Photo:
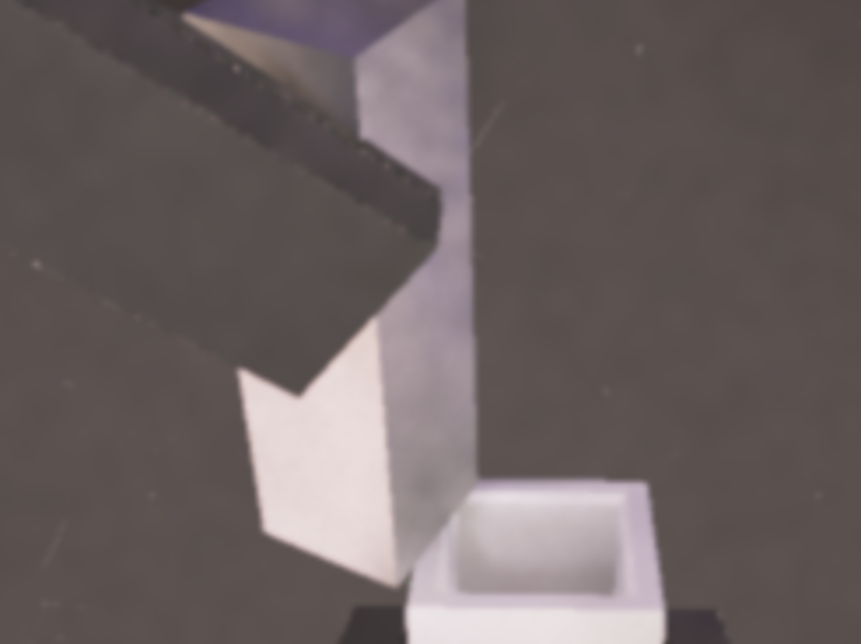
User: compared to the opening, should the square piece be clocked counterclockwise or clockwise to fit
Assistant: counterclockwise
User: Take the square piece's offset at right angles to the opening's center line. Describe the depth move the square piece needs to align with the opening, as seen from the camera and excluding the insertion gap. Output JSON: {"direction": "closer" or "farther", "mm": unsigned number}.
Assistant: {"direction": "closer", "mm": 1}
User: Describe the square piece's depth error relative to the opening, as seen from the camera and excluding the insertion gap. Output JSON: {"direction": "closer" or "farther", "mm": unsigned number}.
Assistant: {"direction": "farther", "mm": 1}
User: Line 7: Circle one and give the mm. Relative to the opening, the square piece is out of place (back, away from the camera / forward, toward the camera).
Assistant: Back, away from the camera, 1 mm
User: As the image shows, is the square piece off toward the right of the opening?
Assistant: No
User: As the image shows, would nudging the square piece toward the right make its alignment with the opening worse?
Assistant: No
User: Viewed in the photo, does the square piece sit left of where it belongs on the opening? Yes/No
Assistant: Yes
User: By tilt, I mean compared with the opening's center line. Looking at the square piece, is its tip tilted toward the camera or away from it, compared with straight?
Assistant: away
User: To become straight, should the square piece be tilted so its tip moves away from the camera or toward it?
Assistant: It should be tilted so its tip moves toward the camera.
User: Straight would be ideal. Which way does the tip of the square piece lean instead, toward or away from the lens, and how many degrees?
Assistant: Away from the lens, 15°
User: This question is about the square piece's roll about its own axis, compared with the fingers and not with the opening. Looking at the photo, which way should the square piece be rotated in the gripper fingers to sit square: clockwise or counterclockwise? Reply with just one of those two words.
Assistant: counterclockwise
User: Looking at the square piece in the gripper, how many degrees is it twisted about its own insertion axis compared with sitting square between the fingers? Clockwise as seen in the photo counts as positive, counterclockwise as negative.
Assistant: 27°
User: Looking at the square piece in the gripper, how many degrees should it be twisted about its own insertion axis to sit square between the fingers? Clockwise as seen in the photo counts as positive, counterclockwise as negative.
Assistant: -27°
